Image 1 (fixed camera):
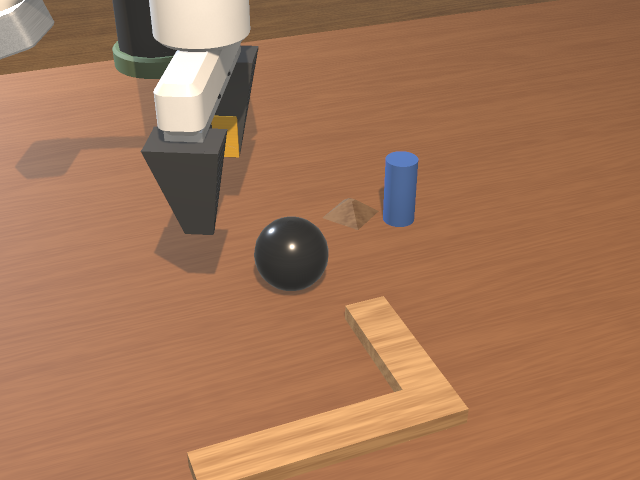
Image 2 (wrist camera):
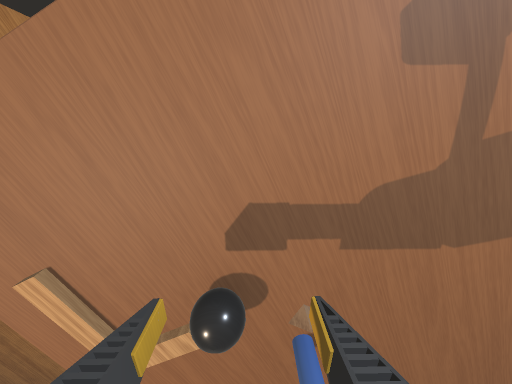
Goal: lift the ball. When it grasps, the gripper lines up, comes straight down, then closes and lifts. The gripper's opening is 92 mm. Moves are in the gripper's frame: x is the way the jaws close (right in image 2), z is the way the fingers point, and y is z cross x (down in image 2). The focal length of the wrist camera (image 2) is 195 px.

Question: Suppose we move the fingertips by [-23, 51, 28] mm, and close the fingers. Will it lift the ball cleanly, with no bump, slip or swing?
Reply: Yes.
